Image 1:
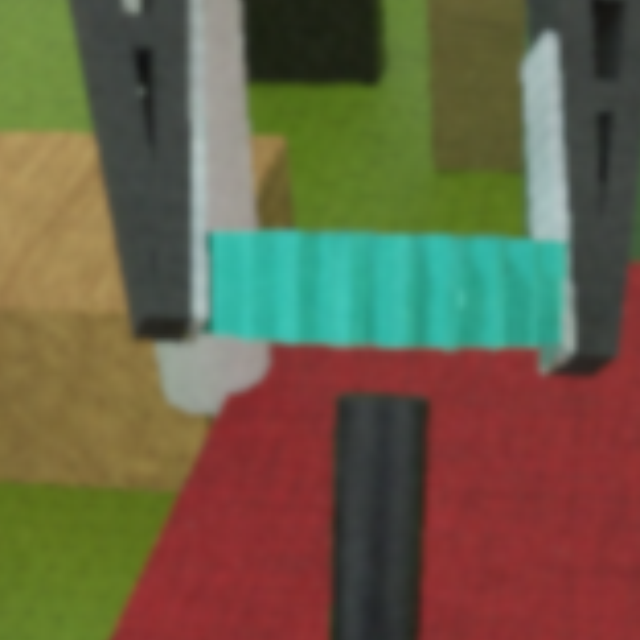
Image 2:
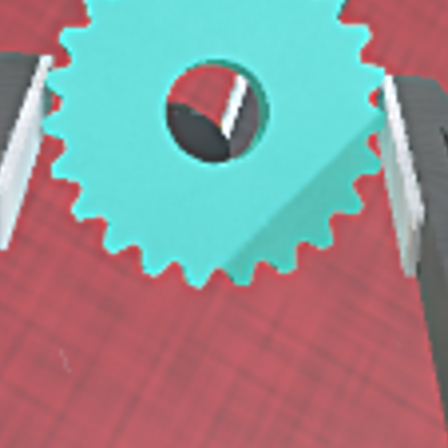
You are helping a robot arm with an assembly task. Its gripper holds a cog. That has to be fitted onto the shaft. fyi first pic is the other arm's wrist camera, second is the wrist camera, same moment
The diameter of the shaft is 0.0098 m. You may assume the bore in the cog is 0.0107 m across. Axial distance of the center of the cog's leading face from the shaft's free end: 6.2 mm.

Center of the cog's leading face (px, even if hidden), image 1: (378, 335)
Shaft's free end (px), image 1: (382, 396)
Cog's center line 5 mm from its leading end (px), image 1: (379, 282)
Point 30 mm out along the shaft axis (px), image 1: (392, 79)
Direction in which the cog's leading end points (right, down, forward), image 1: [-0.03, 0.97, 0.26]
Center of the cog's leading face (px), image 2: (210, 114)
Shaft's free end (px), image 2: (186, 155)
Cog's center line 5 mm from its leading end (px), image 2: (214, 113)
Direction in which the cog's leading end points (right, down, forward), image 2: [-0.07, 0.10, 0.99]
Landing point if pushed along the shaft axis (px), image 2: (206, 117)
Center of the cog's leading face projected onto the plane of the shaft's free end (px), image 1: (376, 401)
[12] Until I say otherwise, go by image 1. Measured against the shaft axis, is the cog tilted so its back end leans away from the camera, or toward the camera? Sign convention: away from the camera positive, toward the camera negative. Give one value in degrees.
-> 0
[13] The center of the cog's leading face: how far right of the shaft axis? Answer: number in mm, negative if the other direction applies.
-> -0.6
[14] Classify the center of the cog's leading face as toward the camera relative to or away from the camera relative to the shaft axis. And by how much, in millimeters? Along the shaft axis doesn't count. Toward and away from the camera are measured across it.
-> Toward, 4.8 mm
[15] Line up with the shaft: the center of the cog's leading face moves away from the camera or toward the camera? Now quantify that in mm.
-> Away, 4.8 mm
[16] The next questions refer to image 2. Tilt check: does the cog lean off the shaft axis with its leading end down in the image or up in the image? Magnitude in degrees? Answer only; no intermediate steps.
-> 0°
